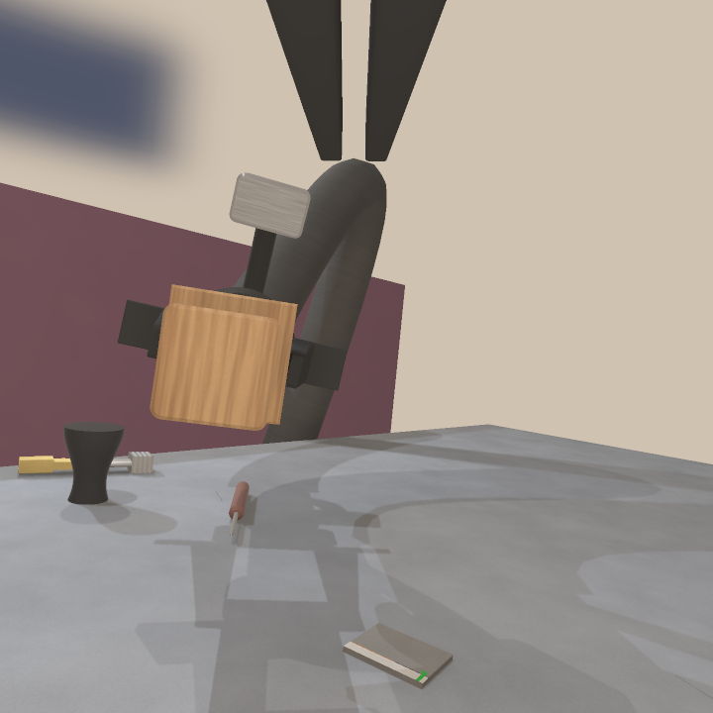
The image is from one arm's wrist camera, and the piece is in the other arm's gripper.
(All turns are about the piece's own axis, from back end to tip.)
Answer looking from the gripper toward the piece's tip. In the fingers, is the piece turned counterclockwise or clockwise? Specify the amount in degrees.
Clockwise, 4.4 degrees

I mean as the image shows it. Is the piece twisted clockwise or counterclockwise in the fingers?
Counterclockwise
